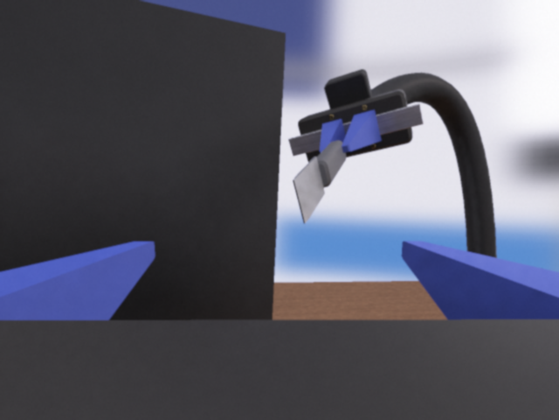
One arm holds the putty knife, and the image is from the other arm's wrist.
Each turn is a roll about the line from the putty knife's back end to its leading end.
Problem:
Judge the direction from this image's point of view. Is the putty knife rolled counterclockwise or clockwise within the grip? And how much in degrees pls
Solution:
2 degrees clockwise
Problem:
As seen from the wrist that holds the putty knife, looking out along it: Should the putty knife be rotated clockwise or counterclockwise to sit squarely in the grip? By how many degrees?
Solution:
2 degrees clockwise
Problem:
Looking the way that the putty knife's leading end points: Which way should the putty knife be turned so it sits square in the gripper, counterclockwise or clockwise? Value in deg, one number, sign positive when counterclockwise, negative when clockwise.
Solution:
-2
